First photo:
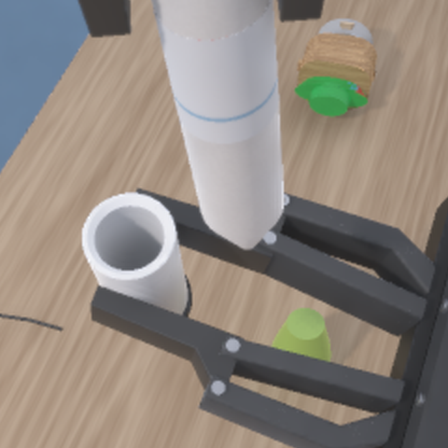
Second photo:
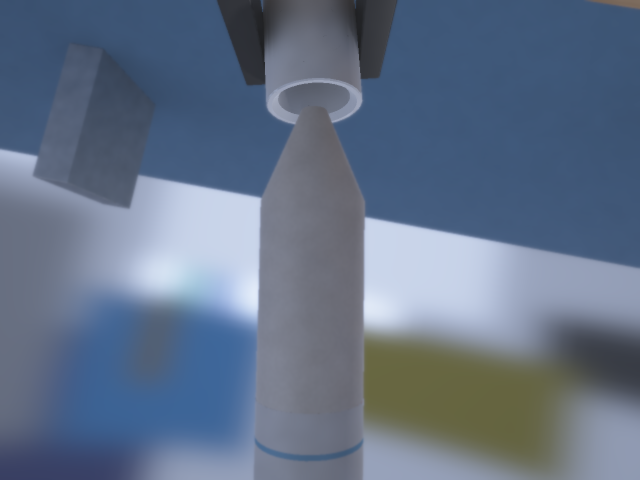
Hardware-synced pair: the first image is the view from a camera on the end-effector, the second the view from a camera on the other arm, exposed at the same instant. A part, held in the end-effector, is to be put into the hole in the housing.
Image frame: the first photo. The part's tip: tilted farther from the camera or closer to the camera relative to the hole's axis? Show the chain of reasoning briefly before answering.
Tip at (247, 240)
50 mm back along its center line: (232, 132)
If it were straight, that would be at (248, 150)
The difference has a component of 21.2 px farther from the camera
At about 3.83 px/mm, that's 21.2 / 3.83 = 5.5 mm
Its back end leans asin(5.5 / 50) = 6° that way, so its tip points closer to the camera
Final answer: Closer
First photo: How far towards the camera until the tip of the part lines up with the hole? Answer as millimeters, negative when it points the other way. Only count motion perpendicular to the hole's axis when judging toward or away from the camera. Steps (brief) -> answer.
The first photo: tip at (247, 240), hole at (128, 235)
The second photo: tip at (314, 110), hole at (314, 105)
Let g be the gap along the axis, d the offset away from the first photo's camera, and s the offset to the right in the first photo
s ≈ 35.3 mm
In the first photo it looks -11.9 mm out along the axis: 0.44 g + 0.89 d - 0.14 s = -11.9
In the second photo it looks 1.2 mm out along the axis: 0.89 g + 0.22 d - 0.4 s = 1.2
Solving: g = 21.8 mm, d = -18.6 mm
Final answer: -18.6
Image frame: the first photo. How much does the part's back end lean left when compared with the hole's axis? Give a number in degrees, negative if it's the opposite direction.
+3
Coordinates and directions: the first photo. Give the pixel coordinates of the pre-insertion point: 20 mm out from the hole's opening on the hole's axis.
(119, 206)
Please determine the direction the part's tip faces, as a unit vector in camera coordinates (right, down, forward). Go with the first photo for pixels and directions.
[0.12, 0.39, 0.91]
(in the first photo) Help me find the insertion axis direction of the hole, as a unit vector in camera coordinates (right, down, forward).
[0.05, 0.30, 0.95]
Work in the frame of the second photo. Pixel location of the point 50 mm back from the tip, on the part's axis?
(310, 343)
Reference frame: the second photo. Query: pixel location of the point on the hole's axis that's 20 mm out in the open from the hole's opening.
(318, 165)
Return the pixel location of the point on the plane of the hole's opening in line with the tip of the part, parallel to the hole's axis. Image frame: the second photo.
(309, 20)
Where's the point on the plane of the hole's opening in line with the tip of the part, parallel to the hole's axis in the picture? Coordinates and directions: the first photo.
(247, 269)
